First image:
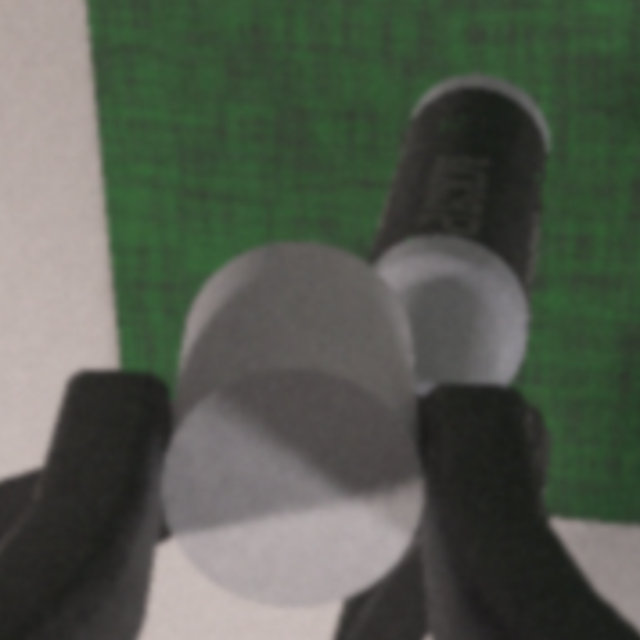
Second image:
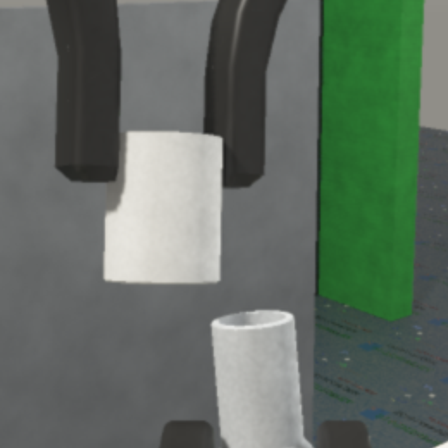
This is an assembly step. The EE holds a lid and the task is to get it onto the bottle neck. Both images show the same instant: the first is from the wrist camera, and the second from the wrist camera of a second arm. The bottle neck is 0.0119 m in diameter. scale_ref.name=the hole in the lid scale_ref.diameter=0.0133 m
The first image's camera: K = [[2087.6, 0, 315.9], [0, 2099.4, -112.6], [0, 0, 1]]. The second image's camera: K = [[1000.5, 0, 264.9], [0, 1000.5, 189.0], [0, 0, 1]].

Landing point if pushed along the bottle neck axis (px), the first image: [309, 312]
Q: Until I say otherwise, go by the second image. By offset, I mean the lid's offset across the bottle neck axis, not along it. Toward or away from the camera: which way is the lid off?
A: Away from the camera
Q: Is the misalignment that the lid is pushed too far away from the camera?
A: Yes
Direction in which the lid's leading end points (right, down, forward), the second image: [-0.02, 1.00, -0.05]
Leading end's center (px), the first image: [297, 347]
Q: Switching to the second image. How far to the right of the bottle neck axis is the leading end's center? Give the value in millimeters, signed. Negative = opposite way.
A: -12.6
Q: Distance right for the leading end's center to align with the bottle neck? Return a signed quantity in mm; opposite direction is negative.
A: 12.6
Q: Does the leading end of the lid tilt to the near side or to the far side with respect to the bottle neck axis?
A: Near side
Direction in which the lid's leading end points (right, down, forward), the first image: [0.01, -0.22, 0.98]
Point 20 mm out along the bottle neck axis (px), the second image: [240, 180]
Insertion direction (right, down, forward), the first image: [0.15, -0.25, 0.96]
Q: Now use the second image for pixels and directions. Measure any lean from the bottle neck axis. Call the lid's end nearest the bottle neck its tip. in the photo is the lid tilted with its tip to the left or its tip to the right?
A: left
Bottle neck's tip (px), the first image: [414, 450]
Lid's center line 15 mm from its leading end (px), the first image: [294, 442]
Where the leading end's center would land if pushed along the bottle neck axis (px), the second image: [165, 319]
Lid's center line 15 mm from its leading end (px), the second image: [164, 180]
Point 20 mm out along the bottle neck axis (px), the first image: [383, 598]
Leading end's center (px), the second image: [162, 281]
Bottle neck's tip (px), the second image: [252, 318]
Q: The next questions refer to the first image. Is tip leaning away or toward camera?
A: away
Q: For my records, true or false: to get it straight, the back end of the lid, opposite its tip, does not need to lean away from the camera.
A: False
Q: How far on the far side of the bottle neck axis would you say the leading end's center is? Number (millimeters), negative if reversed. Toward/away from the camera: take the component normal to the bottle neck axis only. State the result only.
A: -8.9
